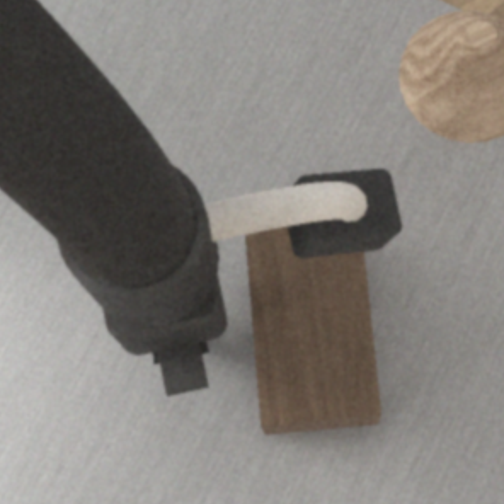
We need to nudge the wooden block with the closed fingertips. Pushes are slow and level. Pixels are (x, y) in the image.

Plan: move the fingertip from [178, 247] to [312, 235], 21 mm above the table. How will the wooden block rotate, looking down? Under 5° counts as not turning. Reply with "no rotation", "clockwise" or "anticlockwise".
clockwise
